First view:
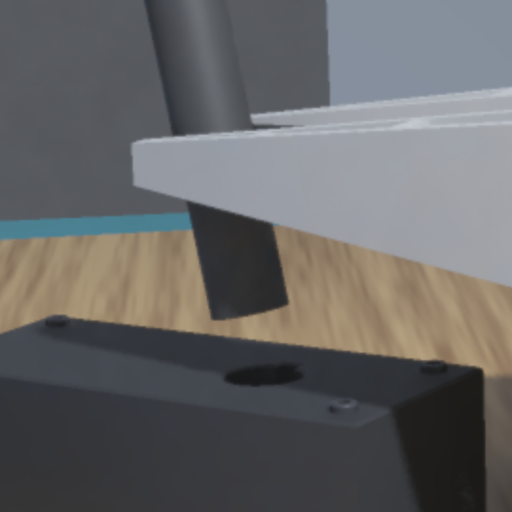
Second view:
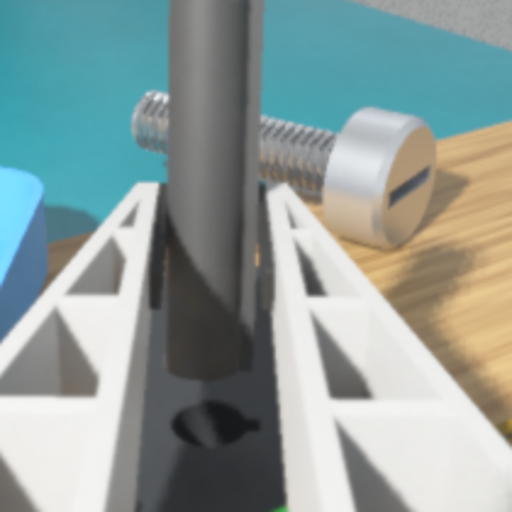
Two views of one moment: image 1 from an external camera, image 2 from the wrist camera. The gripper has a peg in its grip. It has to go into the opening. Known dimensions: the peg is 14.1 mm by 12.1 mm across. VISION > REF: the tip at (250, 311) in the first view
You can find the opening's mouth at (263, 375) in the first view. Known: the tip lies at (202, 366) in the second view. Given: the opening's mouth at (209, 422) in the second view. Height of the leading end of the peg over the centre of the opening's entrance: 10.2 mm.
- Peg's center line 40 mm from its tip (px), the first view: (195, 50)
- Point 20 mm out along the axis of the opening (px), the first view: (257, 247)
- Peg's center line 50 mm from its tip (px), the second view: (208, 54)
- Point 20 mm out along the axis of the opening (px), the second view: (210, 317)
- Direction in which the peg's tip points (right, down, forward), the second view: [-0.02, 0.97, 0.23]
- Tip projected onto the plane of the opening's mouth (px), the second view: (202, 418)
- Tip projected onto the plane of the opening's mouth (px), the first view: (253, 376)
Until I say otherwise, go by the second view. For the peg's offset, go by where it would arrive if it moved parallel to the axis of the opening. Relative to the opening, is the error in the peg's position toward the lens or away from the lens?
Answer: Away from the lens
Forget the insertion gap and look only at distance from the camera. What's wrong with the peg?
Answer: Too far from the camera.
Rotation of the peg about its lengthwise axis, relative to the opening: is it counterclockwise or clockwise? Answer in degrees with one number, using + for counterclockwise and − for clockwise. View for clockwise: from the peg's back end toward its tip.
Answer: +2
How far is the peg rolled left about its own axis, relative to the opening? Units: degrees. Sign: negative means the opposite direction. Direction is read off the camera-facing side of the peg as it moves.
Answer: -2
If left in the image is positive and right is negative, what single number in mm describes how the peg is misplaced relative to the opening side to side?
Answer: +1.2 mm
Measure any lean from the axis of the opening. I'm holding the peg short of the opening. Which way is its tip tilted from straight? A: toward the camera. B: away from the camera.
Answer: A
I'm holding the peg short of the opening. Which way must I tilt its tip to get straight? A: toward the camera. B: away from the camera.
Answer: B
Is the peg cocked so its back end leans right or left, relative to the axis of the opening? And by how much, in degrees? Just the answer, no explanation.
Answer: Right, 1°
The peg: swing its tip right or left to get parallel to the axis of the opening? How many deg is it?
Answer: Right, 1°
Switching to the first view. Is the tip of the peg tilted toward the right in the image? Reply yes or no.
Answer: yes
